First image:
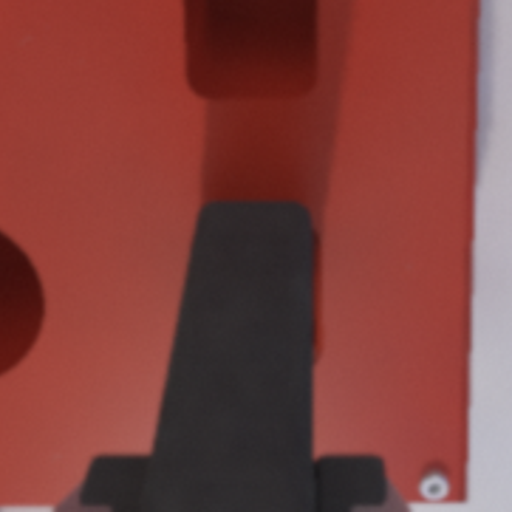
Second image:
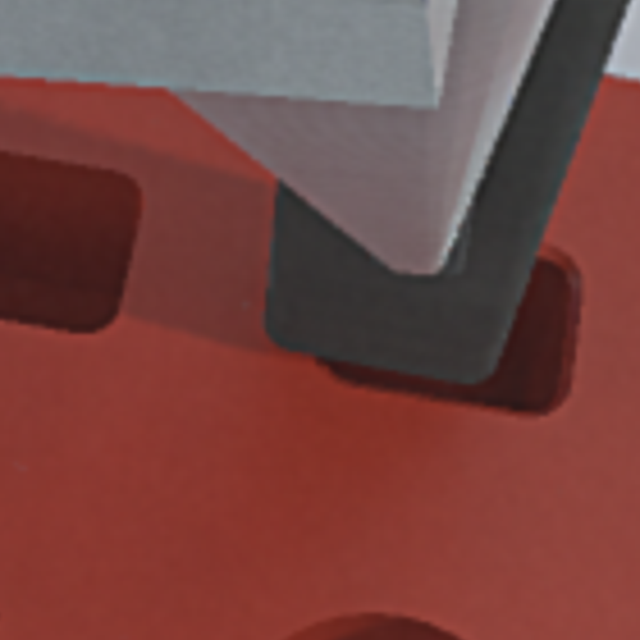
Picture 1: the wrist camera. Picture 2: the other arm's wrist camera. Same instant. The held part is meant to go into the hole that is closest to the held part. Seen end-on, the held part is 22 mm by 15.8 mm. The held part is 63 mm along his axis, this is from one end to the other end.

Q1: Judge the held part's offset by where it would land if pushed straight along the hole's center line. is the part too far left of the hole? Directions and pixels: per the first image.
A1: yes

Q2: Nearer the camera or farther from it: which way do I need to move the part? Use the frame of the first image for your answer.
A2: Farther from it.

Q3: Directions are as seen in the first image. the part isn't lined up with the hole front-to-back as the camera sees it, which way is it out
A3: forward, toward the camera

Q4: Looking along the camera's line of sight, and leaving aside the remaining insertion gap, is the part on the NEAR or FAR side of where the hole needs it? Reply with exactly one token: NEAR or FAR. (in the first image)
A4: NEAR
